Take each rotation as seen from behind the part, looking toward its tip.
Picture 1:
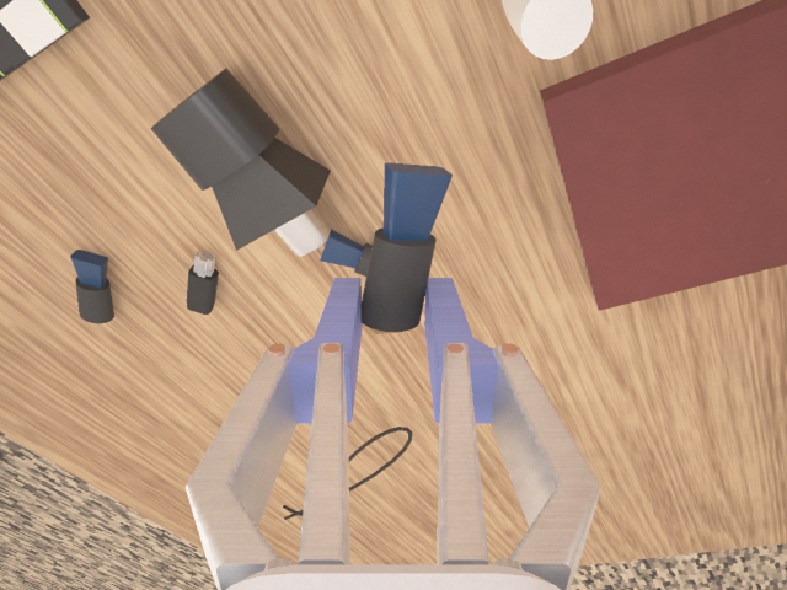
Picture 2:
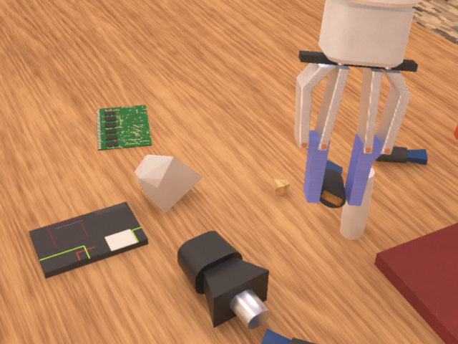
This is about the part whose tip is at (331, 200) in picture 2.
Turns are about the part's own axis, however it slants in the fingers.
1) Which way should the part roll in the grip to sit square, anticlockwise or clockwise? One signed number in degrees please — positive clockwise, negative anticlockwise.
+21
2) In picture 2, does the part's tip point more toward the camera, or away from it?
Toward
